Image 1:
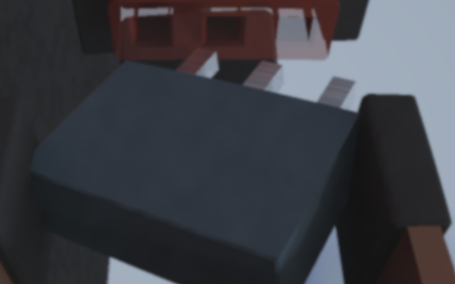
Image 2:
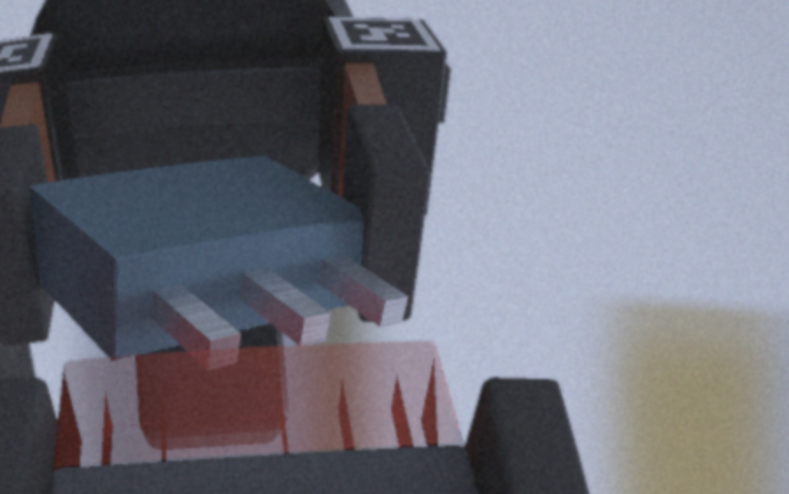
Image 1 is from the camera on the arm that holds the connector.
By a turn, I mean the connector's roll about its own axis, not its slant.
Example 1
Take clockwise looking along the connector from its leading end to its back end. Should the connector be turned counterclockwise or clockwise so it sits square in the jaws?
counterclockwise

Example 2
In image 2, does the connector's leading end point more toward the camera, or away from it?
toward

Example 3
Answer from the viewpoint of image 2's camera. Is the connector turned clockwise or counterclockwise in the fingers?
clockwise
